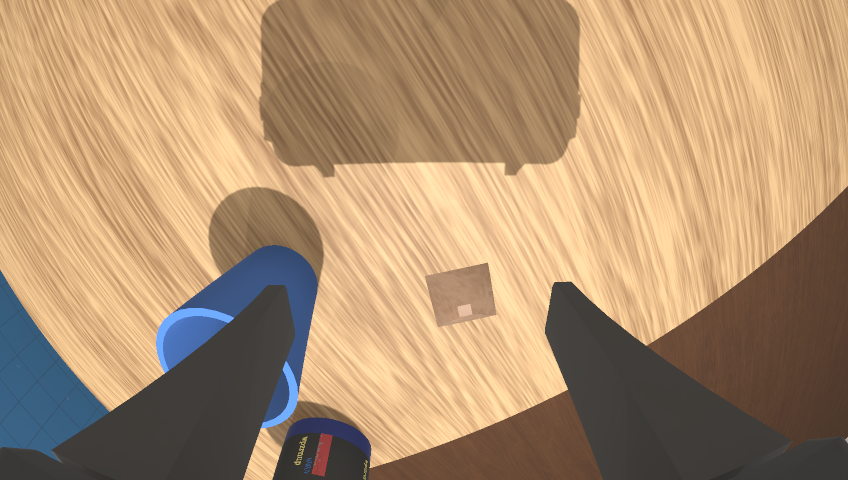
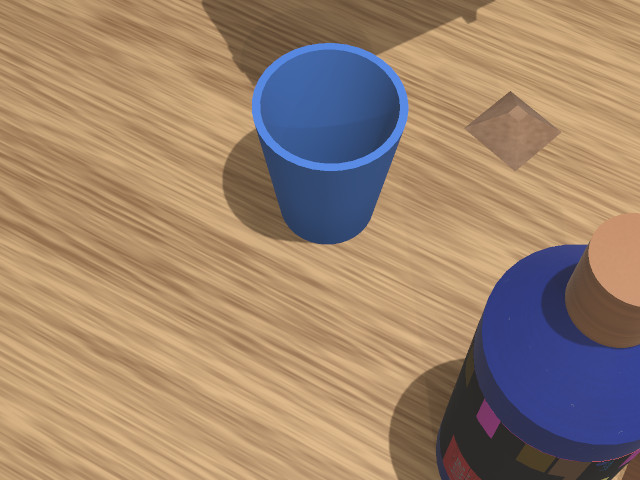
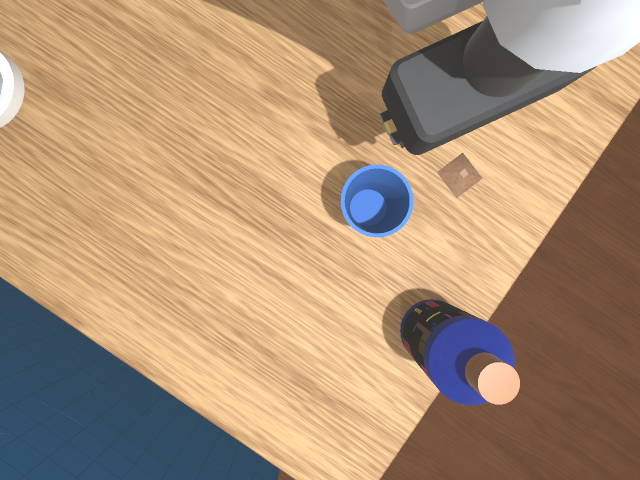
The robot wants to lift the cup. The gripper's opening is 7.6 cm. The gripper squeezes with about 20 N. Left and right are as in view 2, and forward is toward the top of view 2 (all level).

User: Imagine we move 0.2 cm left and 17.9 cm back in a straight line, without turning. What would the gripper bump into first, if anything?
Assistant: The bottle
